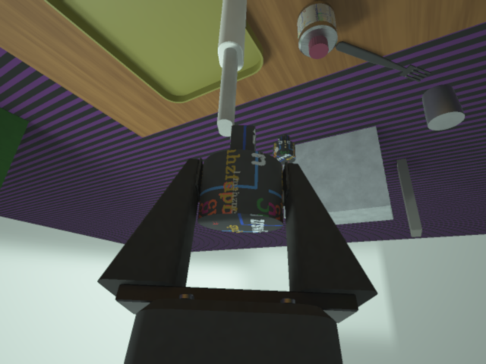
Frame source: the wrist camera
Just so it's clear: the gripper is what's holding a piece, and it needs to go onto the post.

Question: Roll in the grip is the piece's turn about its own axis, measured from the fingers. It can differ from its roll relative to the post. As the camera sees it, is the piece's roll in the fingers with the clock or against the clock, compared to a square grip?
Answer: against the clock
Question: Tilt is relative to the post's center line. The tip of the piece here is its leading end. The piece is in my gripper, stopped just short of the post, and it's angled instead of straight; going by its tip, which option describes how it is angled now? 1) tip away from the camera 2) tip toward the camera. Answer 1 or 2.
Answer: 2
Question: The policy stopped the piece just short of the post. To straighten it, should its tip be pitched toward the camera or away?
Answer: Its tip should be pitched away from the camera.
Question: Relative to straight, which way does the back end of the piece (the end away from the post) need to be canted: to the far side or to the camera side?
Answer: Camera side
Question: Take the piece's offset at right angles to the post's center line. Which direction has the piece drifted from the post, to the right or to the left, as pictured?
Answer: It has drifted to the right.
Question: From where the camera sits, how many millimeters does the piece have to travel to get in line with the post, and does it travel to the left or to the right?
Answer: 10.9 mm, to the left
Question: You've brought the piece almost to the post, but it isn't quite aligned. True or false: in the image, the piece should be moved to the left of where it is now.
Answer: True
